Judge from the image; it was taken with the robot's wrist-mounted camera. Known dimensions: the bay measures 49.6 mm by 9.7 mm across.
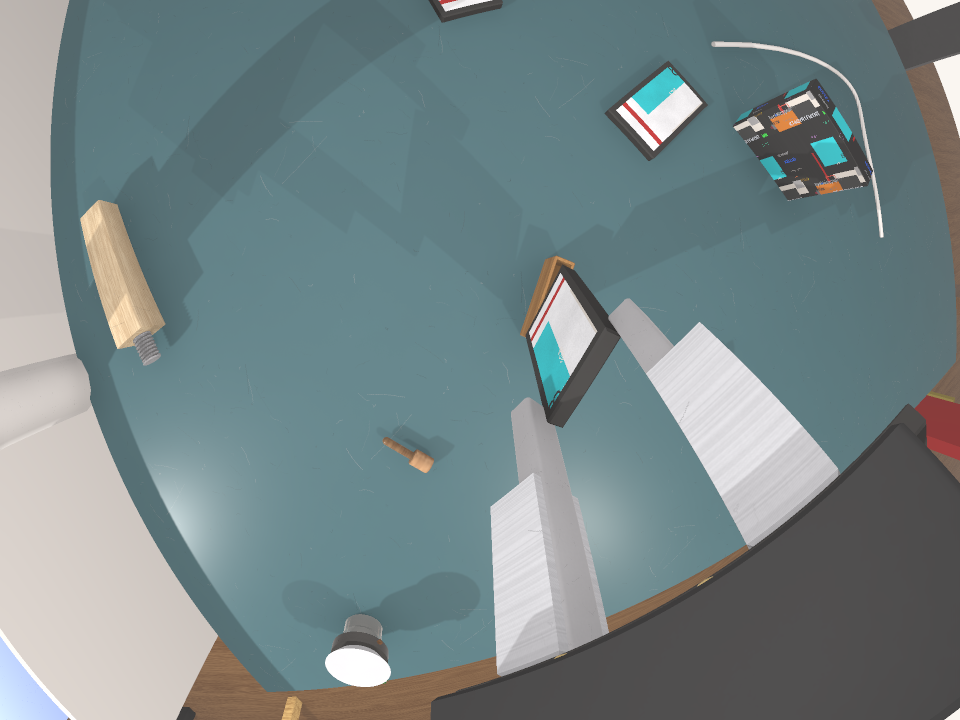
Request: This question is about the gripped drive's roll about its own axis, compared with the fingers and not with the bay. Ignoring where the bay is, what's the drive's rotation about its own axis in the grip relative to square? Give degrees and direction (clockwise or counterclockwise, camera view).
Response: 16° counterclockwise
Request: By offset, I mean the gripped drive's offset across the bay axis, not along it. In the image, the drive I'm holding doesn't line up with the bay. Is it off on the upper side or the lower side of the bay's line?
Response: lower
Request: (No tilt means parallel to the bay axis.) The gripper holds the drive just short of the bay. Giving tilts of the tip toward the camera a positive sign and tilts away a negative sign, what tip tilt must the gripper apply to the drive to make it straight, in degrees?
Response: +6°
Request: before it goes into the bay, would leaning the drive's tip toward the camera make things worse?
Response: no
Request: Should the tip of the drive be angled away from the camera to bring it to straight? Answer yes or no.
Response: no
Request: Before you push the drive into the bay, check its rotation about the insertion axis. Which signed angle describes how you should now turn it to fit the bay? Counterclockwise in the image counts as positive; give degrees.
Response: +3°
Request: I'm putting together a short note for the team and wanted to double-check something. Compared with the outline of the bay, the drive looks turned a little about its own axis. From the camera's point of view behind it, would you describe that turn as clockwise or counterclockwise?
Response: Clockwise
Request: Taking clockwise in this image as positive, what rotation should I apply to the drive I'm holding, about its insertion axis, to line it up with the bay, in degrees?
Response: -3°
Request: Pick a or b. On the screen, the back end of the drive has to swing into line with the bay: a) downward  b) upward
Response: b
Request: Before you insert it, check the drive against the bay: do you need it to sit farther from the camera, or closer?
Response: Farther
